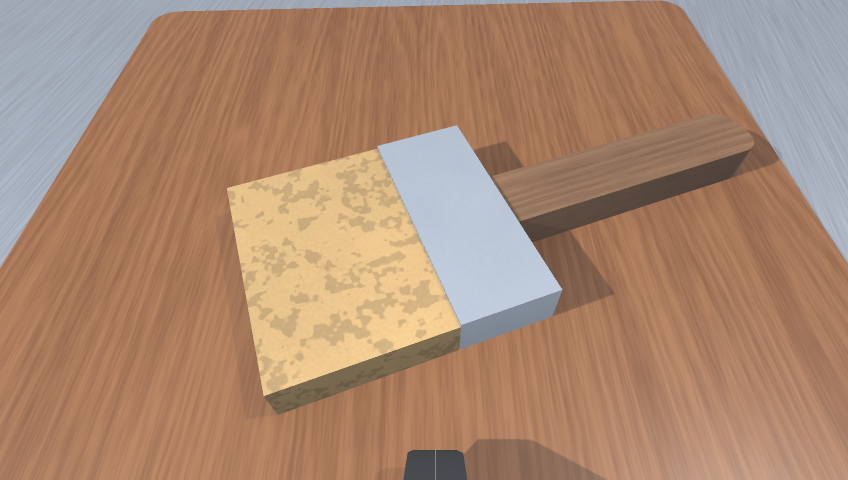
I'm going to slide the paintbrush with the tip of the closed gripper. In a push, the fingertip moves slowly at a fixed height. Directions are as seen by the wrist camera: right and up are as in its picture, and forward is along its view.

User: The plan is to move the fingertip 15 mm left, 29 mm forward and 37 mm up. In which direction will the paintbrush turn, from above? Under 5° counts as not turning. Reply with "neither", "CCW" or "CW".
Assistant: CW
